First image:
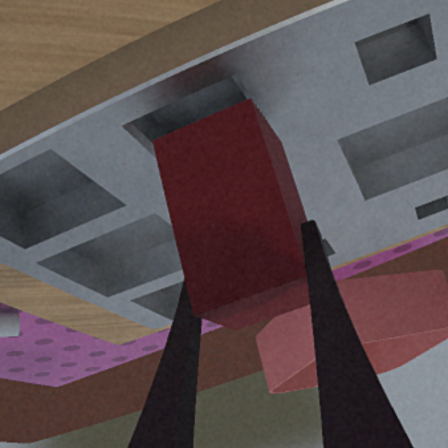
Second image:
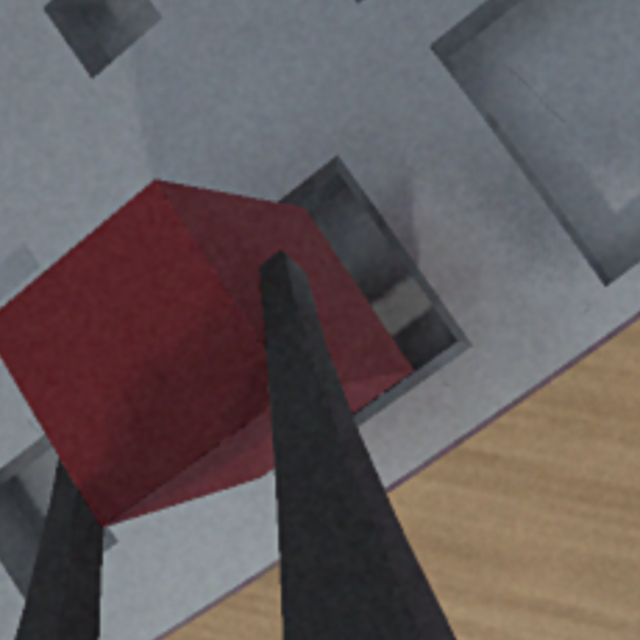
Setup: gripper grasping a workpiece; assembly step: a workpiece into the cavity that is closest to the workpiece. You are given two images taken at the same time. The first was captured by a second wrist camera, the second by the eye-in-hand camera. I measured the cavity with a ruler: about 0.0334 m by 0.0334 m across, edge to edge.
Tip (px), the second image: (282, 344)
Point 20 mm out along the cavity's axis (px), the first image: (216, 184)
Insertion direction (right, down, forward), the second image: [0.40, -0.06, 0.92]
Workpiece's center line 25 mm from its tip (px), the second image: (218, 349)
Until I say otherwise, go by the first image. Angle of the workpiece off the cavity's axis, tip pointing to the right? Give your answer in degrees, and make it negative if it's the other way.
-1
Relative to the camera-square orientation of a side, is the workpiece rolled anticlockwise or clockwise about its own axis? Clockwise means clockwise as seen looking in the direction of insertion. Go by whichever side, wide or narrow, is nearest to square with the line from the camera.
Anticlockwise
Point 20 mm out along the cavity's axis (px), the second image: (274, 325)
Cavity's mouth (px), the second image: (314, 316)
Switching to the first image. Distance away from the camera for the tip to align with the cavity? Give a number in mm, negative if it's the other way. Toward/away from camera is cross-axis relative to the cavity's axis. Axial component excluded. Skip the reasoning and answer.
2.6
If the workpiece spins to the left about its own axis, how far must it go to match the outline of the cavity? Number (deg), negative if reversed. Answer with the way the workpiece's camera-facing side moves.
0
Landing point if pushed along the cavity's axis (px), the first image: (215, 122)
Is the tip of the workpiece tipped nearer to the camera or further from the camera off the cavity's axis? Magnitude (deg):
Nearer, 4°
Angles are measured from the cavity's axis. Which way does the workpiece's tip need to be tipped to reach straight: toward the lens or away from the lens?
Away from the lens, by 4°.
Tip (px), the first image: (220, 140)
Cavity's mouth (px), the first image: (203, 130)
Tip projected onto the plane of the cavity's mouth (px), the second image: (296, 340)
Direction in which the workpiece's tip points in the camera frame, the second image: [0.44, 0.00, 0.90]
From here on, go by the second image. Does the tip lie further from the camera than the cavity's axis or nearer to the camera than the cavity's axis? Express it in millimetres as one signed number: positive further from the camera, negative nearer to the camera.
3.9
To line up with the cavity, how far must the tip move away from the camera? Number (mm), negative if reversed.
-3.9
